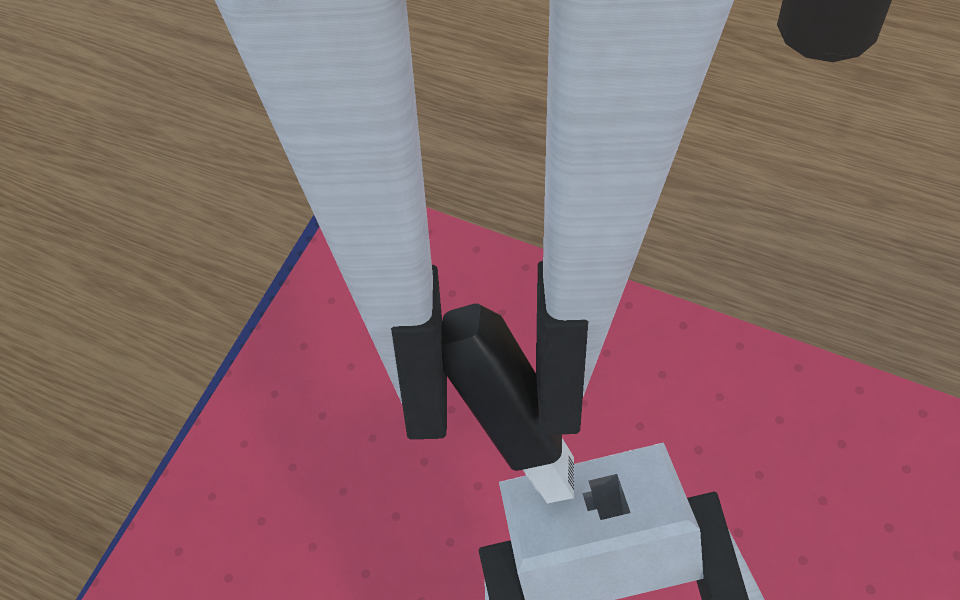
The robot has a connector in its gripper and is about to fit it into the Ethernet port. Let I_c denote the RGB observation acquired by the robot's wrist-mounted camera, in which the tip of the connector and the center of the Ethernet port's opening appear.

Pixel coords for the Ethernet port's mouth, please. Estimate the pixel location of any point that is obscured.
(609, 496)
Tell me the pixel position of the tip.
(561, 480)
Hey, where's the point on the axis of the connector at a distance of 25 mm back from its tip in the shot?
(519, 415)
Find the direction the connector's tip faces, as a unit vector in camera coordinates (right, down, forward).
[0.42, 0.68, 0.60]
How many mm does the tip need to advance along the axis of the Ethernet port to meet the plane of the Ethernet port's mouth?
4 mm
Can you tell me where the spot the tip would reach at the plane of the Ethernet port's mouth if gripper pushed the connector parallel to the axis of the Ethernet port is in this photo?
(563, 491)
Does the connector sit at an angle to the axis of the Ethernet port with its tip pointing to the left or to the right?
right
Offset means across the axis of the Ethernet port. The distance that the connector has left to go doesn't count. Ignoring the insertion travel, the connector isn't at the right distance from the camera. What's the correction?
Bring it closer to the camera.
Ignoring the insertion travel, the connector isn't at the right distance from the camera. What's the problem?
It's too far from the camera.
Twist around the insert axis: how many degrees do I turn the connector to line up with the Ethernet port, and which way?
14°, counterclockwise
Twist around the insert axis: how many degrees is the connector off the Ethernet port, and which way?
14°, clockwise
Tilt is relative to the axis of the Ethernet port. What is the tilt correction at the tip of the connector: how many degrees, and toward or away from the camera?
2° toward the camera
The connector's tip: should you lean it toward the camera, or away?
toward
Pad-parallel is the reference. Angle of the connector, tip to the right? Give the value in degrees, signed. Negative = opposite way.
+23
